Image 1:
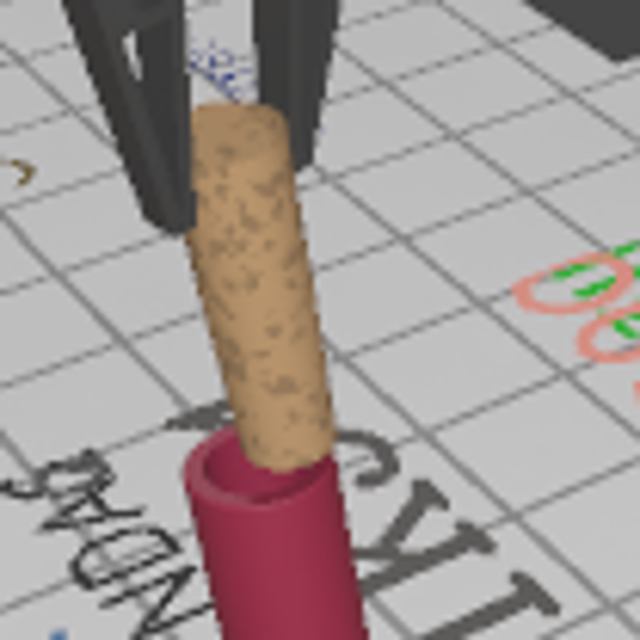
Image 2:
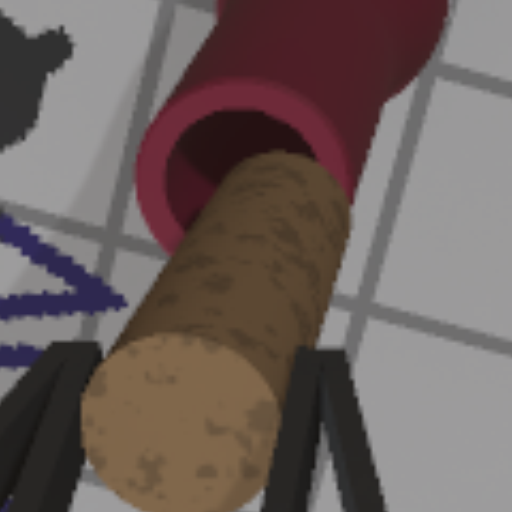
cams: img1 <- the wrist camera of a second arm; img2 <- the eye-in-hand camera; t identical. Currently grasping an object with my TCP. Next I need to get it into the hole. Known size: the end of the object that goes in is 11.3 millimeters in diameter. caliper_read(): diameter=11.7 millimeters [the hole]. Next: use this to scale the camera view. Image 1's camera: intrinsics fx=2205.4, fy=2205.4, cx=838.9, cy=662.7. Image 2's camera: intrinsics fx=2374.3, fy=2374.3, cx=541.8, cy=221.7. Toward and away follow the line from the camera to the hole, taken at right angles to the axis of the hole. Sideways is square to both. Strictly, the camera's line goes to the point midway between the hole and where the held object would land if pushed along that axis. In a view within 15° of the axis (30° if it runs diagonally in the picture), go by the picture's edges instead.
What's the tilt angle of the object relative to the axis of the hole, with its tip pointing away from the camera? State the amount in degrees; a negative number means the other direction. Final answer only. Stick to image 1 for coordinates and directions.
2
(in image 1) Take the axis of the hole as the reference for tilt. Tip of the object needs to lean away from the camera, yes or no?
No
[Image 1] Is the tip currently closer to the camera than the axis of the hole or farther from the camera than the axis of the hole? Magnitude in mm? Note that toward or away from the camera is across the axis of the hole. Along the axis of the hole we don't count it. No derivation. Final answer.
Farther, 0.2 mm
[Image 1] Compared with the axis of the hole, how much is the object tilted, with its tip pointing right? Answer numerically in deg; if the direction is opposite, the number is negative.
1
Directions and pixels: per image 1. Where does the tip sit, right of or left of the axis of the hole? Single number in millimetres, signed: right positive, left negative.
3.6
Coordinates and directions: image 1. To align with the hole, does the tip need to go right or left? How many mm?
Left, 3.6 mm
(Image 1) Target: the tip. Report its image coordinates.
(289, 439)
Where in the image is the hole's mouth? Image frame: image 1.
(258, 461)
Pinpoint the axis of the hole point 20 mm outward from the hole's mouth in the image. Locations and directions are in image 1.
(224, 302)
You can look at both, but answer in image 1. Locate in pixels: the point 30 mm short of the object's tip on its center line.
(236, 198)
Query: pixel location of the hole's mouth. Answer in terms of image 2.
(243, 184)
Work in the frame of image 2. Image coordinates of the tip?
(282, 218)
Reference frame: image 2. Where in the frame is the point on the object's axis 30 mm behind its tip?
(204, 380)
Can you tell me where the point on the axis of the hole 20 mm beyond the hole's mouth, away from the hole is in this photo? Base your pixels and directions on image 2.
(200, 273)
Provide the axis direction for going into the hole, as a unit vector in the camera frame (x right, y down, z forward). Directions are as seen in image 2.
[0.02, -0.31, 0.95]
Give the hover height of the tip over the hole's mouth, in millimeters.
1.9 mm
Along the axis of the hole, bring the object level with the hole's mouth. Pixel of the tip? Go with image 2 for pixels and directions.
(285, 210)
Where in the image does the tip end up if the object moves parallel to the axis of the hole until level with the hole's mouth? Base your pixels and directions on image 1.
(292, 454)
